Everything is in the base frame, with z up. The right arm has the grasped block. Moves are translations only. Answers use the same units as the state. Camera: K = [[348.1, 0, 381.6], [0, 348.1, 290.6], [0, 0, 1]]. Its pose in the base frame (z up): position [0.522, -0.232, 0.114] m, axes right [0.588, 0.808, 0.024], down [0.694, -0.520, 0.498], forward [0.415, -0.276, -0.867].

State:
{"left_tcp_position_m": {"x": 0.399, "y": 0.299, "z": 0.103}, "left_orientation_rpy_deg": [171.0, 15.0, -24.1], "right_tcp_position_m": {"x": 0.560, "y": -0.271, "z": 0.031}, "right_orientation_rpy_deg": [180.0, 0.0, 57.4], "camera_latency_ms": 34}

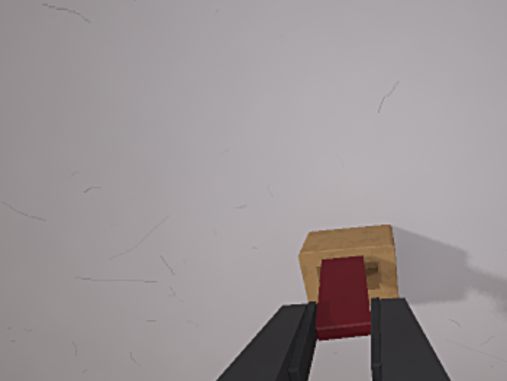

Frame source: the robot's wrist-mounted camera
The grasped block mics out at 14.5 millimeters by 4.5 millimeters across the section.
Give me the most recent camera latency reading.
34 ms
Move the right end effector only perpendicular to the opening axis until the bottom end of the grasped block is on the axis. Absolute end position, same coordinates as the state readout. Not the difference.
{"x": 0.568, "y": -0.274, "z": 0.031}
